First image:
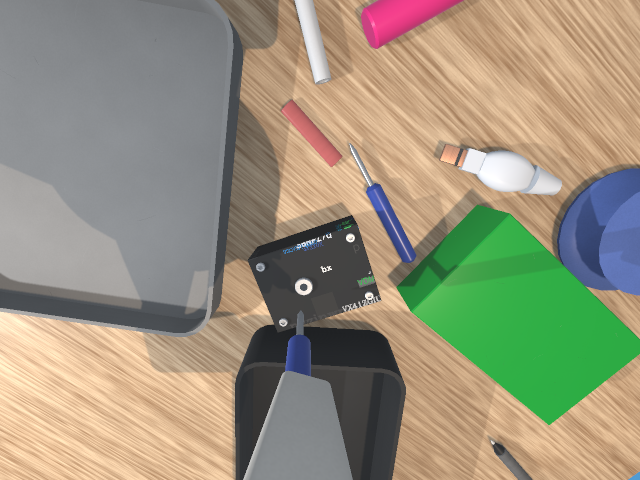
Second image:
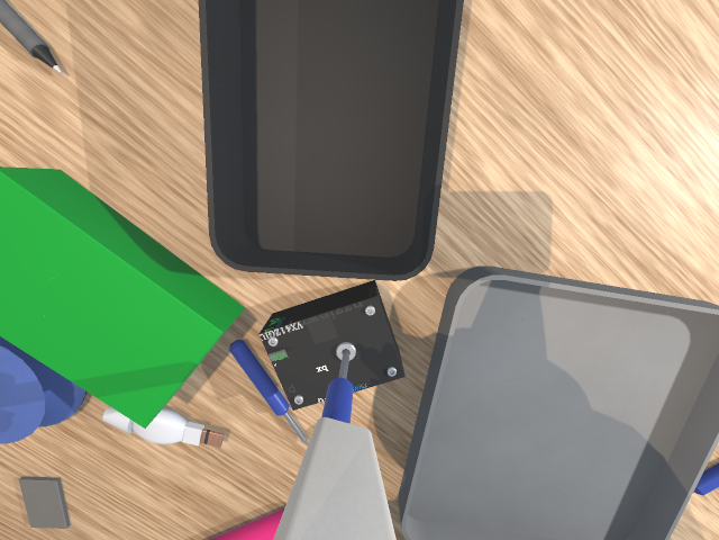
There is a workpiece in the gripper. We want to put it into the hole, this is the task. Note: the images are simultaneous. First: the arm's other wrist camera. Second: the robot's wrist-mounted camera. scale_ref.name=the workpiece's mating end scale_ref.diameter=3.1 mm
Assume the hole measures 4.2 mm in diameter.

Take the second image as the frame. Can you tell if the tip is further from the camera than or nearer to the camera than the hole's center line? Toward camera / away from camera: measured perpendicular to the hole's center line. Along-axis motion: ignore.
nearer
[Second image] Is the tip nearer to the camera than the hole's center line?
yes
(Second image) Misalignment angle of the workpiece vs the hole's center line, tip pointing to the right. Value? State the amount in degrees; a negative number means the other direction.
+2
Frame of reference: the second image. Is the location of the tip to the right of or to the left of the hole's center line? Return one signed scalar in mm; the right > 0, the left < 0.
+0.3
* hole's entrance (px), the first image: (303, 287)
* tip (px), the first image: (300, 310)
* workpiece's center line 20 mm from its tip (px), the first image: (299, 333)
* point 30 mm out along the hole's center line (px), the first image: (300, 315)
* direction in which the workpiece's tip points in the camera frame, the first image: [-0.04, -0.26, 0.96]
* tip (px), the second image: (346, 352)
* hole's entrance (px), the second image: (346, 352)
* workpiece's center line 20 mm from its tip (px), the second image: (342, 376)
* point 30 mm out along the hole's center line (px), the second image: (343, 389)
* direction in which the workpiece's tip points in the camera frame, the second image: [0.04, -0.24, 0.97]
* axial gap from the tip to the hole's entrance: 12.4 mm
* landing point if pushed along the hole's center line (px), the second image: (347, 339)
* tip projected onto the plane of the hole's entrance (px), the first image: (302, 299)
